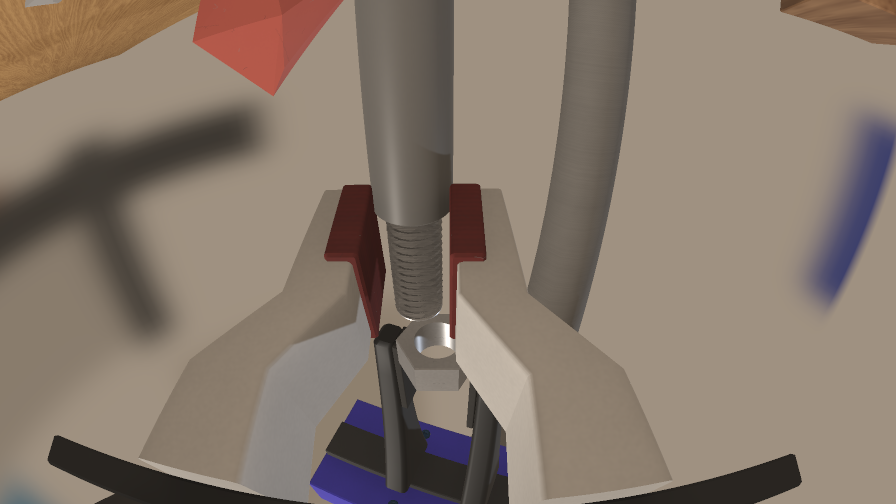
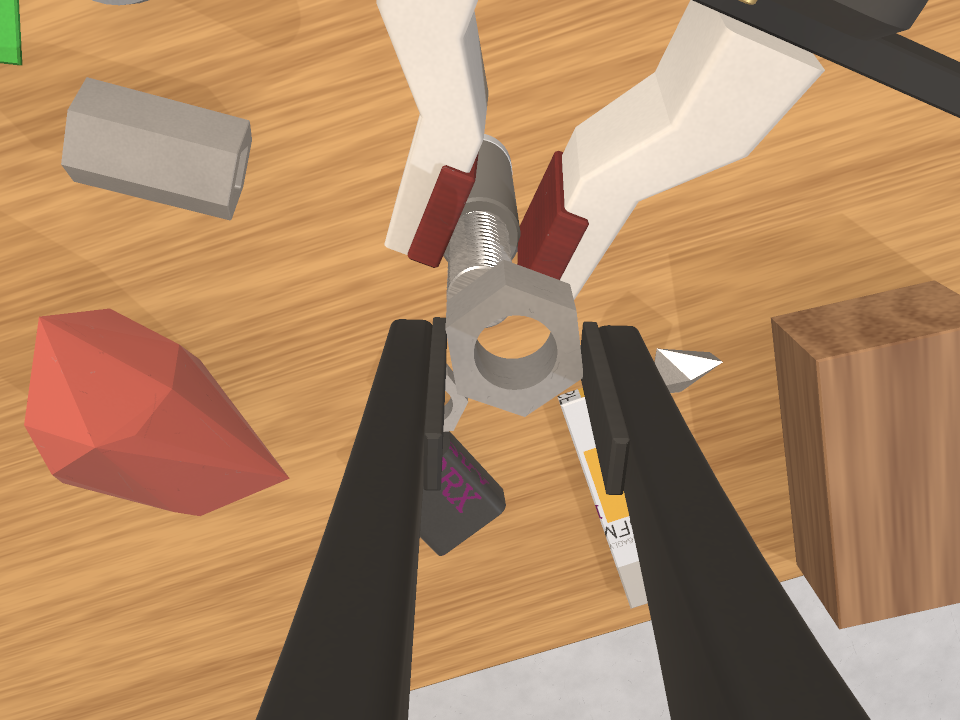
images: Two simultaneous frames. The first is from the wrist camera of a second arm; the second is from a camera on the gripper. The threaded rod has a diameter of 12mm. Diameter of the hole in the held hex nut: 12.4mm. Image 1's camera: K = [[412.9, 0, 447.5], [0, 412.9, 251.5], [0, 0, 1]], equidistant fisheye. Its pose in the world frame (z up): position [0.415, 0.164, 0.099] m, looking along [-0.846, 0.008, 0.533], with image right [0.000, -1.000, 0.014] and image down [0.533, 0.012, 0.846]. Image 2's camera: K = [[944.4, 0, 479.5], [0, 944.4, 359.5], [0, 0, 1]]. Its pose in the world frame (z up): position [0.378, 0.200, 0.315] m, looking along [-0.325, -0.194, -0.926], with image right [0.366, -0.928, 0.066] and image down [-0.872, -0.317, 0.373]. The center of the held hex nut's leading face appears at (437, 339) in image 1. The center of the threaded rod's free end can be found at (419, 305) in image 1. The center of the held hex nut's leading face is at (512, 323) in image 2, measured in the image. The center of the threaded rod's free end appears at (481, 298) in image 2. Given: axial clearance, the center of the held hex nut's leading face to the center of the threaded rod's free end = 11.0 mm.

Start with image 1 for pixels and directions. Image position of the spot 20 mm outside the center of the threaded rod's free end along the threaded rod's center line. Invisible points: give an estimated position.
(422, 353)
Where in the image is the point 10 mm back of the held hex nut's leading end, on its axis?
(438, 361)
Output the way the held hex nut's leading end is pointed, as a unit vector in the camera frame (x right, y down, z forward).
[0.00, -0.78, -0.62]
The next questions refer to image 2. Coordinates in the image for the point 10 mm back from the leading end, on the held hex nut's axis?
(515, 352)
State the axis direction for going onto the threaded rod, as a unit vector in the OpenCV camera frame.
[-0.01, -0.46, 0.89]
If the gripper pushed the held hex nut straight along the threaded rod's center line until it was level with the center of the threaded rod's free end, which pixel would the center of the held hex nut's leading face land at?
(509, 295)
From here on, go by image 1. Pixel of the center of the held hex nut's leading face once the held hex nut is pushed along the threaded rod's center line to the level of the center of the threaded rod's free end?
(436, 311)
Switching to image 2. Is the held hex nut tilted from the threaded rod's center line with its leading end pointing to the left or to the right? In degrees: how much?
0°
